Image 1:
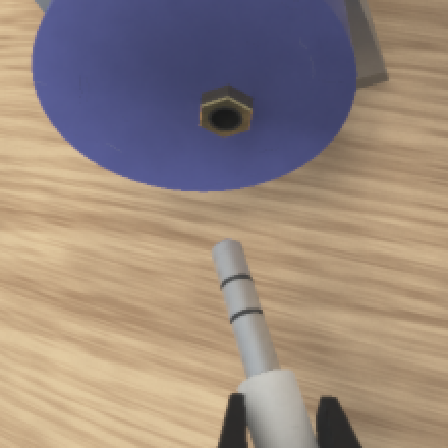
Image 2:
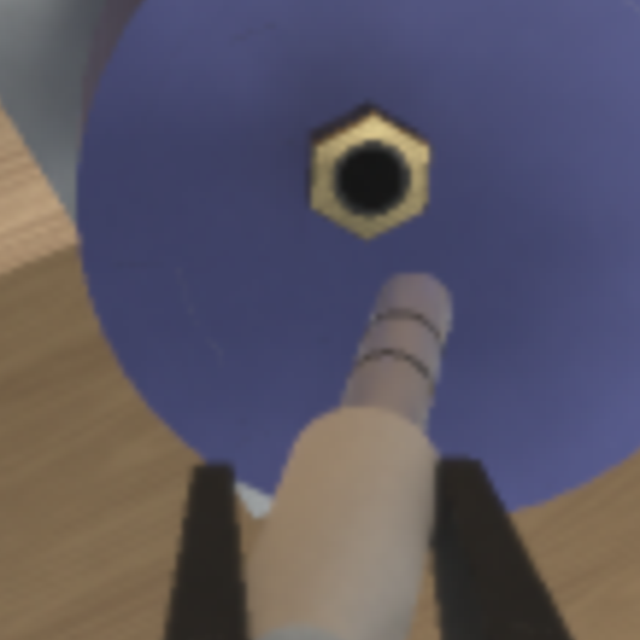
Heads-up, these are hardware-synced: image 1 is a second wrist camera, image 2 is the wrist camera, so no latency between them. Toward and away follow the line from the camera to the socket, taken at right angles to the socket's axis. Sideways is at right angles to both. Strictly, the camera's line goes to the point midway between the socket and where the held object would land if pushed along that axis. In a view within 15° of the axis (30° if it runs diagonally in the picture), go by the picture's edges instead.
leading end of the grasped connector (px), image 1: [225, 246]
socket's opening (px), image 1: [225, 119]
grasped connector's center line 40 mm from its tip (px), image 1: [282, 434]
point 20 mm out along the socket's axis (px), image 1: [221, 184]
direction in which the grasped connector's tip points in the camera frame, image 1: [-0.26, -0.80, 0.55]
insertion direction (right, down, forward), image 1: [0.02, -0.83, 0.56]
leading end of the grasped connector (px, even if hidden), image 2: [415, 303]
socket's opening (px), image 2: [371, 178]
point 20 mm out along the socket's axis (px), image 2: [402, 243]
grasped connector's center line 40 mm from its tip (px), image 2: [342, 550]
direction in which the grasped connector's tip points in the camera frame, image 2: [0.23, -0.40, 0.89]
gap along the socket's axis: 36 mm
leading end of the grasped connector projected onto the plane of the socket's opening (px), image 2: [357, 176]
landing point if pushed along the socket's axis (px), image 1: [231, 120]
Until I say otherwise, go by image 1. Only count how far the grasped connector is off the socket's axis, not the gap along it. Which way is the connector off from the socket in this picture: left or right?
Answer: right
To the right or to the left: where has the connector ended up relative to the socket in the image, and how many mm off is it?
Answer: To the right, 1 mm
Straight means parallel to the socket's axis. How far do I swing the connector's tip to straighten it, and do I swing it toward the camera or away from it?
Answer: 1.7°, toward the camera
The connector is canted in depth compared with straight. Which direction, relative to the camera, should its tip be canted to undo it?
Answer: Toward the camera
